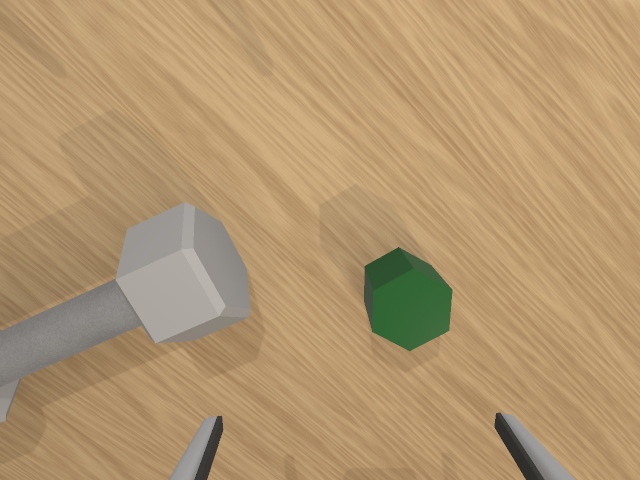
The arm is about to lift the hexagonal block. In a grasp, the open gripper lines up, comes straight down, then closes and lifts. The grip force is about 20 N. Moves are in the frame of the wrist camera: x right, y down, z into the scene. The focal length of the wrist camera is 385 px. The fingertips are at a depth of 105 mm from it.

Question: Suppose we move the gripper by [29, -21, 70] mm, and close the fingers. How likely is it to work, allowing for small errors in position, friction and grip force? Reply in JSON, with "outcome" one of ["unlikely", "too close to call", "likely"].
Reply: {"outcome": "likely"}

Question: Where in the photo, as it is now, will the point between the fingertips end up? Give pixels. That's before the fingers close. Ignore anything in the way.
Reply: [407, 301]

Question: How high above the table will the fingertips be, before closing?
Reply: 24 mm
